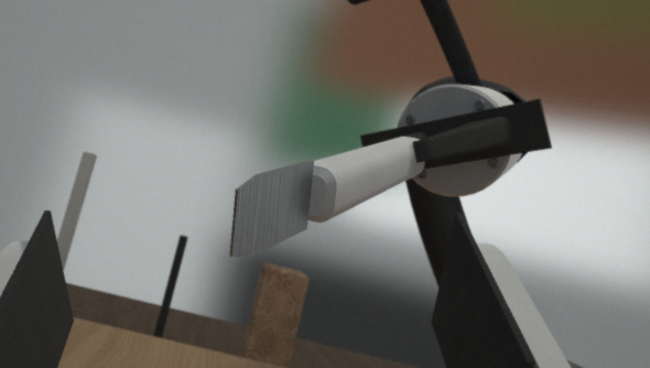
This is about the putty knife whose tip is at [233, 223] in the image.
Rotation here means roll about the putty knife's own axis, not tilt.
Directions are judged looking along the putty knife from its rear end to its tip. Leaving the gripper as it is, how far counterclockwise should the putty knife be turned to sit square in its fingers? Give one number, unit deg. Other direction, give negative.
-20
